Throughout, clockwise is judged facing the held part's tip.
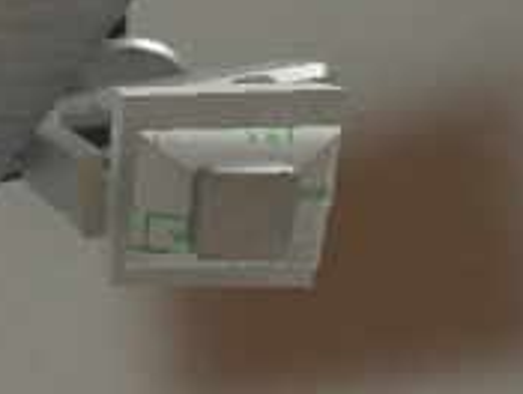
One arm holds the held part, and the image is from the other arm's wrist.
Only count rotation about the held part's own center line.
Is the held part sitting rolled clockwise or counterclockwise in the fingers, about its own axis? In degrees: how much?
Clockwise, 7°
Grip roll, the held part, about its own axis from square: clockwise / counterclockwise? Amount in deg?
Clockwise, 7°
